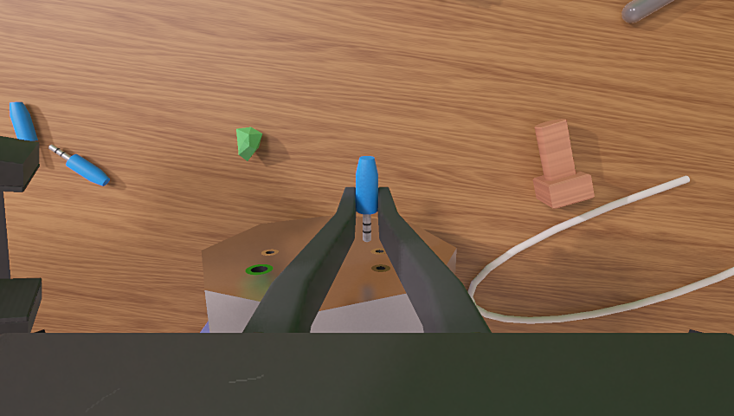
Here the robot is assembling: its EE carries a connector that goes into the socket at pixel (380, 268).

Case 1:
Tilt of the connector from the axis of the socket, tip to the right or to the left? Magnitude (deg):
Left, 1°

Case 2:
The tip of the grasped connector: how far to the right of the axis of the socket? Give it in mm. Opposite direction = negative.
-5.8

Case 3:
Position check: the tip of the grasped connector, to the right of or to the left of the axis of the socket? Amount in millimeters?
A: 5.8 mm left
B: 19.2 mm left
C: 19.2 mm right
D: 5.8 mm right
A

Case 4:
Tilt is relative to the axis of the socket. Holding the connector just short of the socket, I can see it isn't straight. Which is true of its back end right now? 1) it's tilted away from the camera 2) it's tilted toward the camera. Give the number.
2

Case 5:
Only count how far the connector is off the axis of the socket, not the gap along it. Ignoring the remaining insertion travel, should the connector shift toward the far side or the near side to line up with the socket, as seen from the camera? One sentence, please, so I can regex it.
It should shift toward the near side.

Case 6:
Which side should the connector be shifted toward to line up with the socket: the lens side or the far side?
the lens side

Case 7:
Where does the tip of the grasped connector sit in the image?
(367, 240)

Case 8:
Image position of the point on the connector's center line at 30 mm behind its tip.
(367, 173)

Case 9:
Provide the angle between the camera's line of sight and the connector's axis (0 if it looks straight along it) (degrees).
63°

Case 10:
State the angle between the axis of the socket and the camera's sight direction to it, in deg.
67°

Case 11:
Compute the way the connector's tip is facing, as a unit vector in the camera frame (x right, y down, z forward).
[0.00, 0.93, 0.38]

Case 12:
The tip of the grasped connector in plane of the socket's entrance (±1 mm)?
No

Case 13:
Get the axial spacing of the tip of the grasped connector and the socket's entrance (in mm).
10.6 mm

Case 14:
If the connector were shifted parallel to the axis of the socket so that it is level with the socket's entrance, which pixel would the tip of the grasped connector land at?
(367, 263)

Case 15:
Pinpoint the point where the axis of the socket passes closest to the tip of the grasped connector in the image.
(380, 244)

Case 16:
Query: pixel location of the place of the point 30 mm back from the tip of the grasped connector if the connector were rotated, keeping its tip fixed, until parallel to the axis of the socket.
(366, 170)
